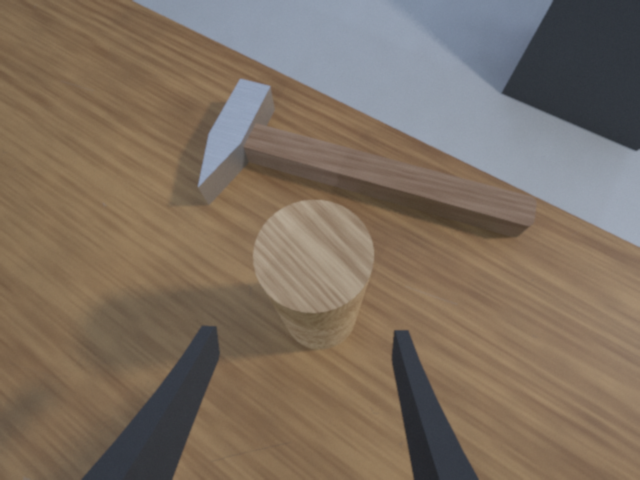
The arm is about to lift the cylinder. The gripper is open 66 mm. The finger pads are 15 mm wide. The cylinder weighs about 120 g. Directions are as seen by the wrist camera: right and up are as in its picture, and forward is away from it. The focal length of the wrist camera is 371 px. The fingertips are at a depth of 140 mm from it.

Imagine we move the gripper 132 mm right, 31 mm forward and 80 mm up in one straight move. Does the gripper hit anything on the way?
Yes.
